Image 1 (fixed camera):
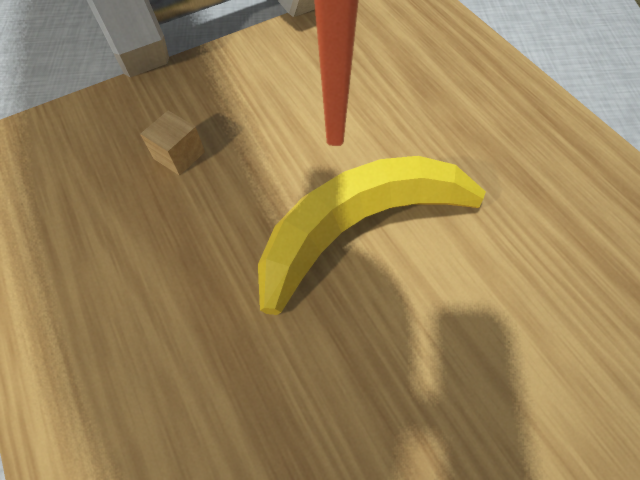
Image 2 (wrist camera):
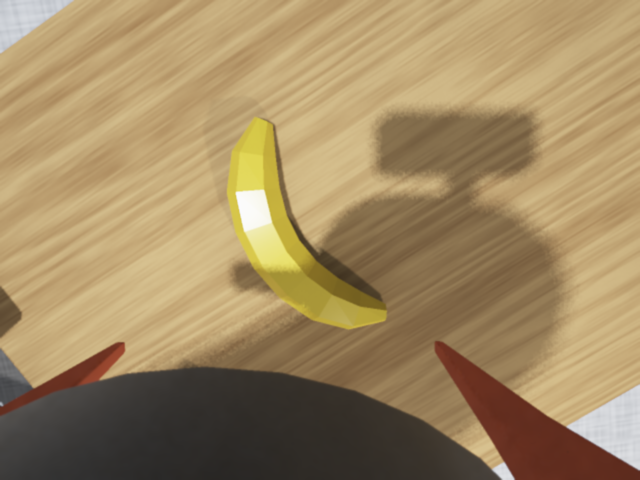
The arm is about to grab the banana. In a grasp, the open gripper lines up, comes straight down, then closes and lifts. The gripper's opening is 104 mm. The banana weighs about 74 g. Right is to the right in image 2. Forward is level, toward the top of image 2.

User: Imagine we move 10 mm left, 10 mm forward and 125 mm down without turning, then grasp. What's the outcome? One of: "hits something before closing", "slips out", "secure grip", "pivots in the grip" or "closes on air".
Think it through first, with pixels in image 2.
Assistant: Open fingertips: [192, 248] and [363, 248]
Their height above the table: 7 mm
Way in: clear.
The fingers overlap it by 21 mm from their tips.
Width at the pads: 39 mm
Once gripped, the pads press on it about 20° from head-on.
Weight: about 74 g
Center of mass: [288, 246], 6 mm horizontally from the middle of where it's gripped
The pads can hold that.
Answer: secure grip
